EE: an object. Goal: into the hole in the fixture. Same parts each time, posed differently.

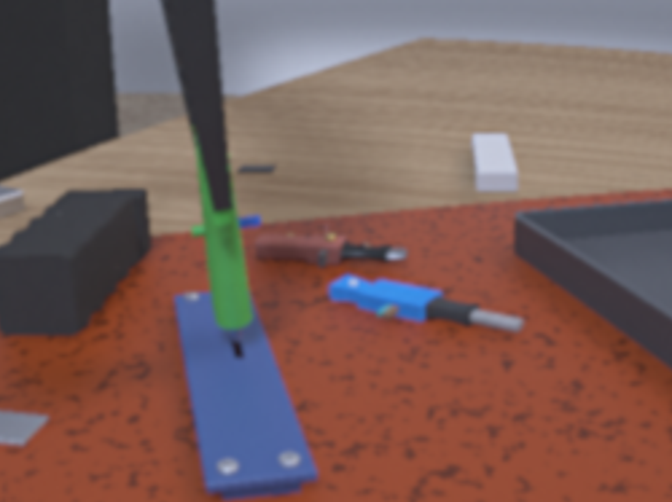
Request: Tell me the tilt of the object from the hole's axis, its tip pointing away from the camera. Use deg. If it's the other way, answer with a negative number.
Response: 12.9
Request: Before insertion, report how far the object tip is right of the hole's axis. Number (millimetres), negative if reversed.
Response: -0.5
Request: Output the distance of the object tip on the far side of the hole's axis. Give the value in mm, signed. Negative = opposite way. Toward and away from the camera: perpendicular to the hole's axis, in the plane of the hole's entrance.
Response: 4.6
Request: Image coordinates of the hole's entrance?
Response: (236,346)

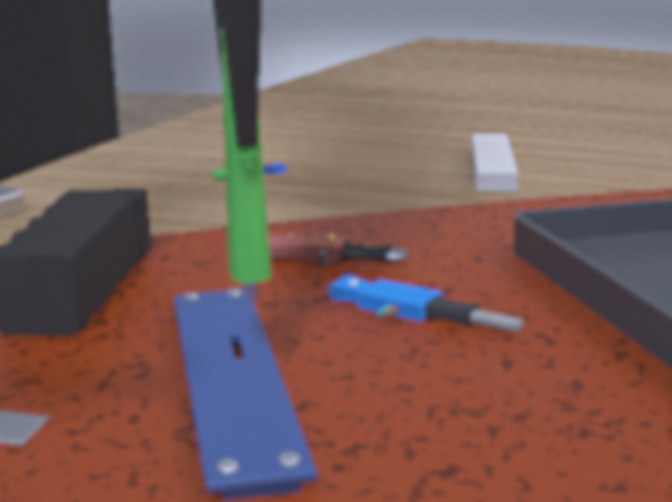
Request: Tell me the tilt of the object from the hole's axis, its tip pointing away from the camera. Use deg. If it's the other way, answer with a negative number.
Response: 0.0
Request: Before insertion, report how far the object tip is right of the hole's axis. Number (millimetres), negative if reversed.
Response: 4.8
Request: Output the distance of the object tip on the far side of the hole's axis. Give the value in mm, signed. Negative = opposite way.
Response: -9.2
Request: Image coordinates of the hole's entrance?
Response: (236,346)

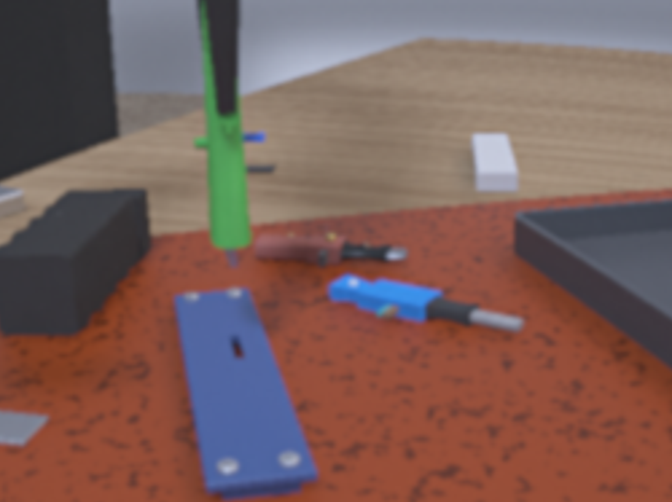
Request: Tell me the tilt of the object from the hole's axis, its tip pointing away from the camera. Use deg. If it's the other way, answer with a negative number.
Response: 0.0
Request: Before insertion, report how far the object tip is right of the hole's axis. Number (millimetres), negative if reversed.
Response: 0.0
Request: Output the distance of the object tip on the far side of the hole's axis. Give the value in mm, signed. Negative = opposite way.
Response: 0.0
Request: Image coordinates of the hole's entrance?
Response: (236,346)

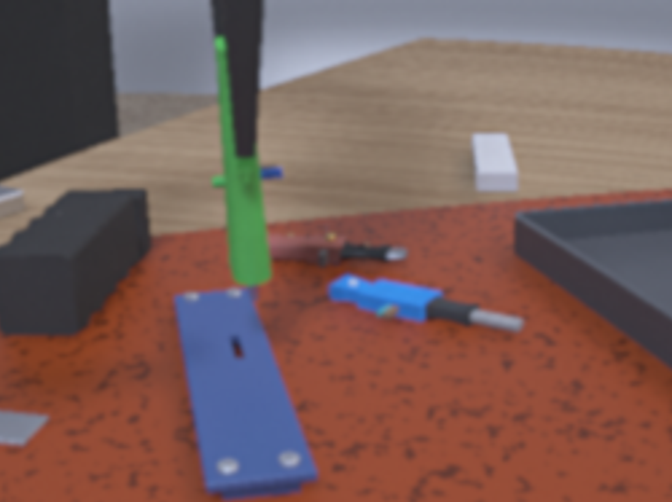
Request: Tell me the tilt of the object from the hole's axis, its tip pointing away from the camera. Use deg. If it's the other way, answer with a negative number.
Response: 8.9
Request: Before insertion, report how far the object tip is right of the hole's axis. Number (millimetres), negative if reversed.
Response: 5.2
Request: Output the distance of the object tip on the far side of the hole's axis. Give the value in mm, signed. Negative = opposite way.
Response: 1.0
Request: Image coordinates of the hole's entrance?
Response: (236,346)

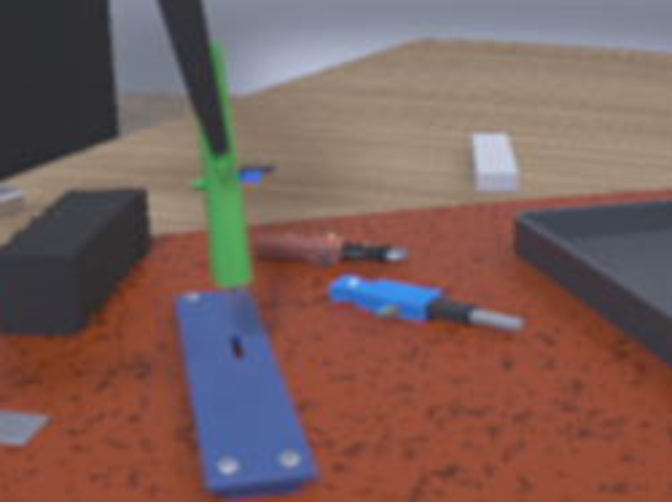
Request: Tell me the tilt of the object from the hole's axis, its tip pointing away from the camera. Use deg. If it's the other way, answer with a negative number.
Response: -1.2
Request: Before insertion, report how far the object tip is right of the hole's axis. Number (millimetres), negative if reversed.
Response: -0.1
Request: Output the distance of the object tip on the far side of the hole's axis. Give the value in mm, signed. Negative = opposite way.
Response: 1.9
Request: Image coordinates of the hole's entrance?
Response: (236,346)

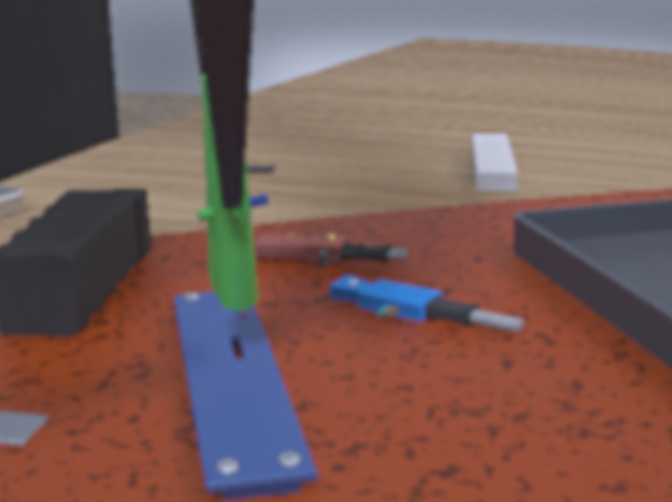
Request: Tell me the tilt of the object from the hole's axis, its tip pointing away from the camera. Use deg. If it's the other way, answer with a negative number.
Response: 20.4
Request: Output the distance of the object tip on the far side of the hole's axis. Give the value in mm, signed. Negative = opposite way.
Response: 0.1
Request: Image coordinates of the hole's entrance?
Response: (236,346)

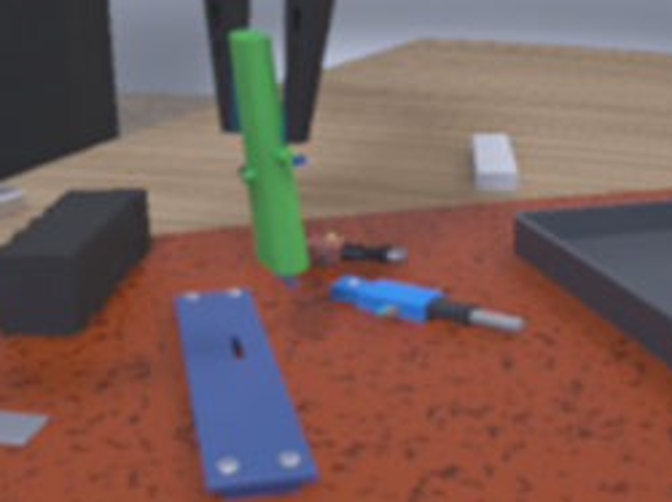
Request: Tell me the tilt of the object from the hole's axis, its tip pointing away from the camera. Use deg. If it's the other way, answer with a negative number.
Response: 7.0
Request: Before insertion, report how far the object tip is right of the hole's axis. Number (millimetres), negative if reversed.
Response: 14.8
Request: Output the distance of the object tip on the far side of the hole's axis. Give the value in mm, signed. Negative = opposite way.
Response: 2.6
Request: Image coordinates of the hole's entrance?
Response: (236,346)

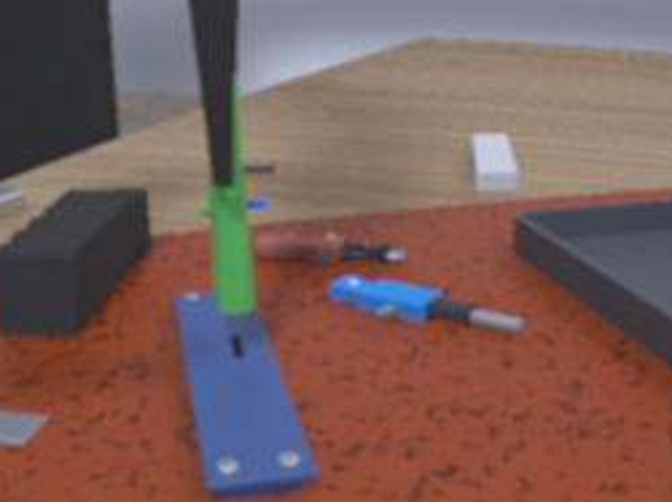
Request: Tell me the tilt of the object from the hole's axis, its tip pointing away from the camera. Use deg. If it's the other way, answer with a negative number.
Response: 0.1
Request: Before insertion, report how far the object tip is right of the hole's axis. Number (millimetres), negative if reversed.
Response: 0.0
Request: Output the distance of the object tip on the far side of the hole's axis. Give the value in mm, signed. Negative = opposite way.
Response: 0.0
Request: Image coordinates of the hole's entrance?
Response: (236,346)
